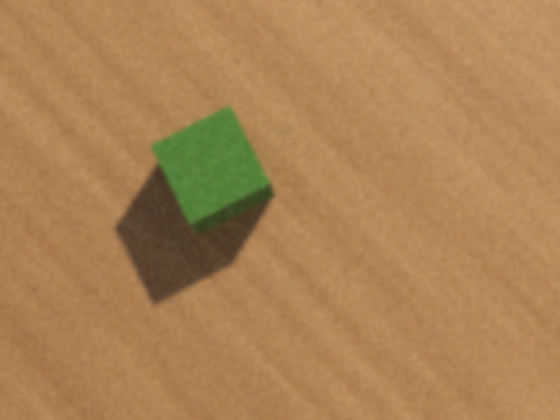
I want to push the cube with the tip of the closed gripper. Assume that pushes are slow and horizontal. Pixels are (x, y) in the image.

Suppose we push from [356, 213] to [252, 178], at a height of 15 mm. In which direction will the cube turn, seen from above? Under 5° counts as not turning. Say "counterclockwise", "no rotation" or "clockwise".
no rotation
